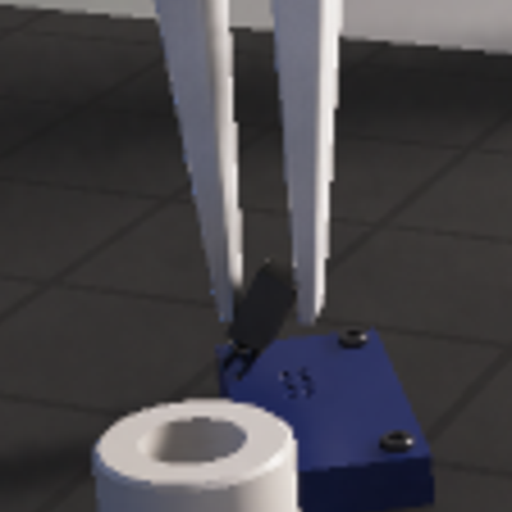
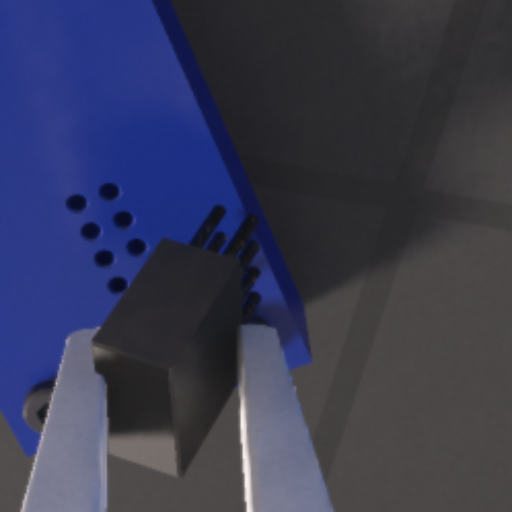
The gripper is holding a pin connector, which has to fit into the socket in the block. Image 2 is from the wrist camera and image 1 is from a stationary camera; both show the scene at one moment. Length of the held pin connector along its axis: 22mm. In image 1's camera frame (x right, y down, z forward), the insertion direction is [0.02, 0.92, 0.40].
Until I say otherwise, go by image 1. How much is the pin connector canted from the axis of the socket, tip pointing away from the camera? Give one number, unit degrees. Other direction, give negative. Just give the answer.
-4

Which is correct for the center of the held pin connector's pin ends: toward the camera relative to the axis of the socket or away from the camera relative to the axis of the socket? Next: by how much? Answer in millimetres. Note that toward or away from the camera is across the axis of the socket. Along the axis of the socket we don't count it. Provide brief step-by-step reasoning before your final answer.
Image 1: tip at (235, 369), socket at (296, 383)
Image 2: tip at (238, 253), socket at (114, 239)
Let g be the gap along the axis, d the offset away from image 1's camera, and s the offset to the right in image 1
s ≈ -11.7 mm
In image 1 it looks 3.5 mm out along the axis: 0.91 g + 0.42 d + 0.01 s = 3.5
In image 2 it looks 1.0 mm out along the axis: 0.53 g + 0.8 d + 0.27 s = 1.0
Solving: g = 2.3 mm, d = 3.7 mm
Answer: 3.7 mm away

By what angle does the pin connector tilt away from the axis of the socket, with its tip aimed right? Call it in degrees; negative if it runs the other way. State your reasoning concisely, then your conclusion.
Tip at (235, 369)
20 mm back along its center line: (279, 281)
If it were straight, that would be at (228, 275)
The difference has a component of 50.3 px right
At about 5.22 px/mm, that's 50.3 / 5.22 = 9.6 mm
Its back end leans asin(9.6 / 20) = 29° that way, so its tip points left
Answer: -29

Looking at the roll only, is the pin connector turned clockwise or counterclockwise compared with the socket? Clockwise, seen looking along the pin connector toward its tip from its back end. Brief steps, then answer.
Across its tip, its midline runs from (224, 363) to (245, 374)
Matched to the socket, that would run from (224, 365) to (246, 373)
So it's rolled about 21° clockwise
Answer: Clockwise
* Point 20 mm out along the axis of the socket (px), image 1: (290, 289)
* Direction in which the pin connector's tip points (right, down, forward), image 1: [-0.45, 0.86, 0.24]
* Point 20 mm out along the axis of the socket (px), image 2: (110, 358)
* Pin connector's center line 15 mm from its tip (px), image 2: (172, 356)
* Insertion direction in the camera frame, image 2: [-0.03, -0.48, 0.88]
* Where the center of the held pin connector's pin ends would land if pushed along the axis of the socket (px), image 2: (236, 241)
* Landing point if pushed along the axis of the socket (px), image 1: (236, 379)
